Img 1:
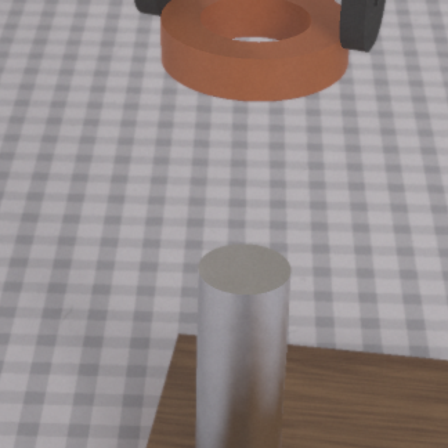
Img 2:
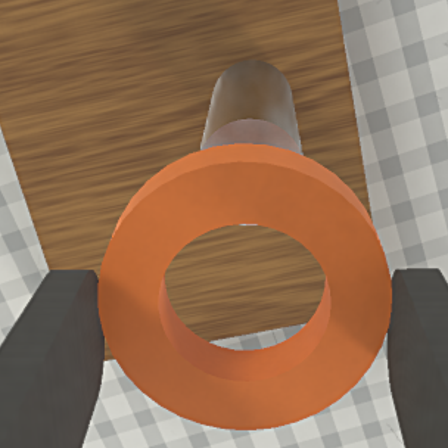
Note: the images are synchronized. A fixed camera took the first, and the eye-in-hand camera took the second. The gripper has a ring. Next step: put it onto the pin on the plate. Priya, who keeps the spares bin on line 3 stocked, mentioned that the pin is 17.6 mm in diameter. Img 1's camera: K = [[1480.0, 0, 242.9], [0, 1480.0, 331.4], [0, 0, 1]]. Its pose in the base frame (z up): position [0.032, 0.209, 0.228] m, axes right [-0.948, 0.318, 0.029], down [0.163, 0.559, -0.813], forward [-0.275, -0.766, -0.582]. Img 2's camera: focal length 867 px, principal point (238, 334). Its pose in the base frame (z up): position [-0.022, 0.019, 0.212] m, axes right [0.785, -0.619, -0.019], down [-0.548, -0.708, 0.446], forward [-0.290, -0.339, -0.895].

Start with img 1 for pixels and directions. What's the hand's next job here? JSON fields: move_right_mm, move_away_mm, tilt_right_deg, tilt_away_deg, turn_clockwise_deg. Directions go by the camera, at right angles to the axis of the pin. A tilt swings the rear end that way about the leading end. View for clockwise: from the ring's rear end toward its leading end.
{"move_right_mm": -0.4, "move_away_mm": -0.3, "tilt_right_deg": 0, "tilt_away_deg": 0, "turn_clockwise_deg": 0}
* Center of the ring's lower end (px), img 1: (254, 60)
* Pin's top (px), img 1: (244, 268)
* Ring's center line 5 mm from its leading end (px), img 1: (255, 33)
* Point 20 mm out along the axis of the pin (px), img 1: (247, 175)
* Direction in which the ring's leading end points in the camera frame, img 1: [-0.02, 0.81, 0.58]
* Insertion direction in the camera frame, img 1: [-0.03, 0.81, 0.58]
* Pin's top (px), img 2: (250, 173)
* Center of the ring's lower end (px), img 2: (245, 278)
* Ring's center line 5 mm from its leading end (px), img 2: (244, 296)
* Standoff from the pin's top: 42.6 mm
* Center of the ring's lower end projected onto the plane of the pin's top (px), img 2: (248, 176)
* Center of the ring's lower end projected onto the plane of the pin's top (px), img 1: (247, 267)
